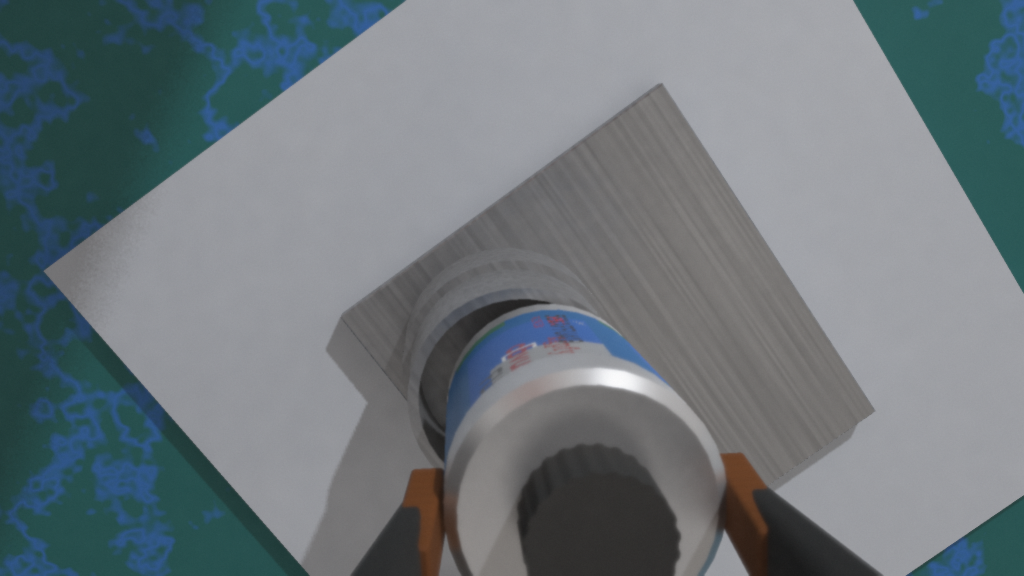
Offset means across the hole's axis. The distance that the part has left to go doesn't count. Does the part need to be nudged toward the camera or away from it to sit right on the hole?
Toward it
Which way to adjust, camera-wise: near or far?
Near.
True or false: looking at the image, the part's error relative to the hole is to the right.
True
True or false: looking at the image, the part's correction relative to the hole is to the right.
False
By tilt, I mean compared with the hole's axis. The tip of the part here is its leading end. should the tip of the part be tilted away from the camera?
no
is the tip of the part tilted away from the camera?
yes
